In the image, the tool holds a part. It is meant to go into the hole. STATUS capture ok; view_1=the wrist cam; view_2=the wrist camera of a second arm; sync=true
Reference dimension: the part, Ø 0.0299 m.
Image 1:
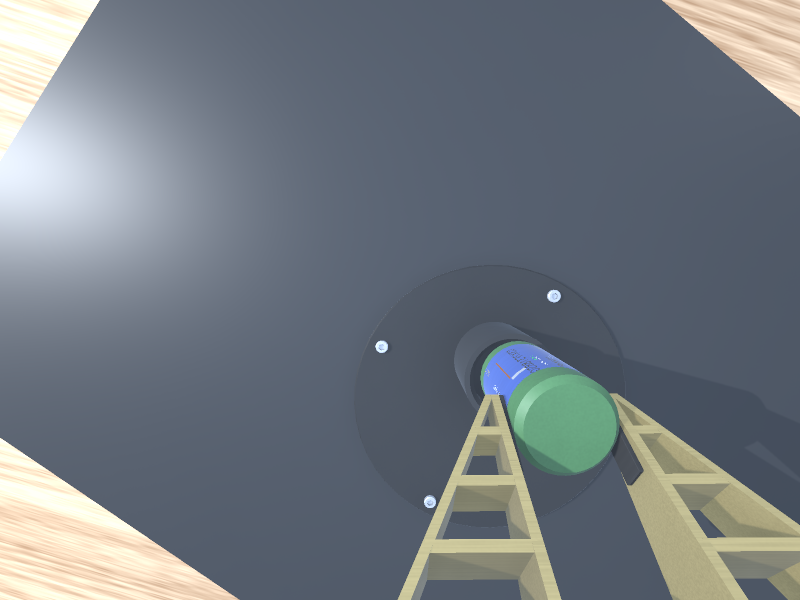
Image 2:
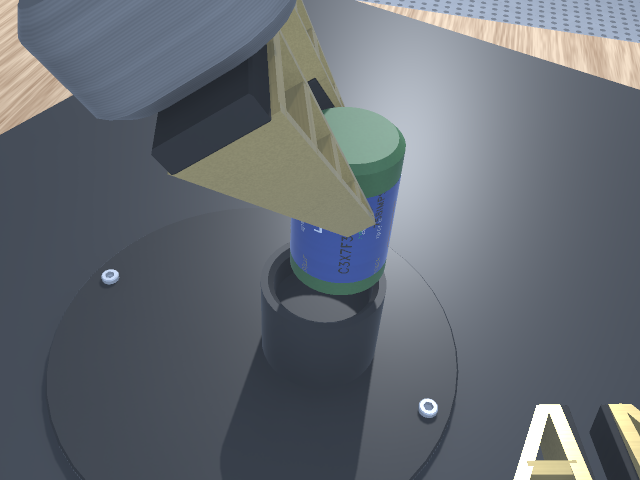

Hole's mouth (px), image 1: (511, 379)
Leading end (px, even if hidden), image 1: (515, 375)
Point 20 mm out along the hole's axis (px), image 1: (526, 396)
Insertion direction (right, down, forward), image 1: [0.01, -0.10, 1.00]
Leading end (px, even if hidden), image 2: (337, 263)
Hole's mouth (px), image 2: (323, 279)
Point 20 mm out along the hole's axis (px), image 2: (327, 234)
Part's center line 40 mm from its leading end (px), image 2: (347, 161)
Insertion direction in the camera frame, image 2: [-0.05, 0.72, 0.69]
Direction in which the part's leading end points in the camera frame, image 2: [-0.05, 0.72, 0.69]
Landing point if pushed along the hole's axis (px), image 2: (335, 278)
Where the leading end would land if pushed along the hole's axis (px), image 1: (510, 370)
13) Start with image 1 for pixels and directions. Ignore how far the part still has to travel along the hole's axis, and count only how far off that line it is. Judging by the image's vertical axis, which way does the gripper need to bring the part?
Down
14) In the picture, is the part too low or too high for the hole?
It's too high in the picture.
